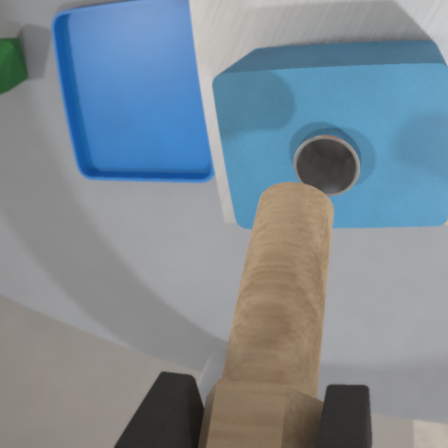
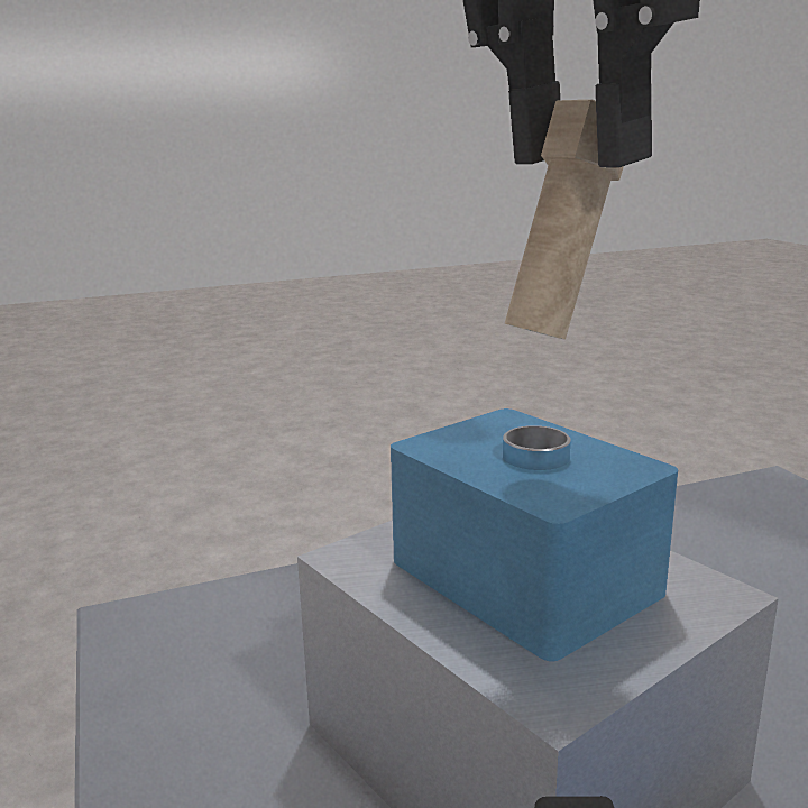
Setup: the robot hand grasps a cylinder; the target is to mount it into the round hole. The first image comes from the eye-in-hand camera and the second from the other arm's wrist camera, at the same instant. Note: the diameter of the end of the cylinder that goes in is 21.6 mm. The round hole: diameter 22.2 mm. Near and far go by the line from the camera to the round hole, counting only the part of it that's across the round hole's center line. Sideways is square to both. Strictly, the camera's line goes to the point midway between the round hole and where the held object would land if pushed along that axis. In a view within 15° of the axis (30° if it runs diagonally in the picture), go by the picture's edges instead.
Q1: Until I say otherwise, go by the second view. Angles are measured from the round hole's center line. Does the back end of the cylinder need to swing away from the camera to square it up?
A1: No

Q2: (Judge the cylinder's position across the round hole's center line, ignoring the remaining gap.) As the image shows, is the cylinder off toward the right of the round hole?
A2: No

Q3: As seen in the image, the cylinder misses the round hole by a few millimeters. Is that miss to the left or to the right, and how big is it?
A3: To the left, 2.0 mm

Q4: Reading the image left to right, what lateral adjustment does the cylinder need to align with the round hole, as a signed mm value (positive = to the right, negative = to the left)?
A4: +2.0 mm

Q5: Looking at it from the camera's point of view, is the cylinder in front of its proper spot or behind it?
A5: front

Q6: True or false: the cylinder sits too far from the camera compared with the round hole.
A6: False

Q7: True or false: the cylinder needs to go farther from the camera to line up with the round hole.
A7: True

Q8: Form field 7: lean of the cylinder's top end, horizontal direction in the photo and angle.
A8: Right, 14°

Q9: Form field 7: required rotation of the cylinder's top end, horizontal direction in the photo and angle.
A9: Left, 14°

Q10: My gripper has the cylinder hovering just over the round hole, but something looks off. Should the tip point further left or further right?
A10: Further right.
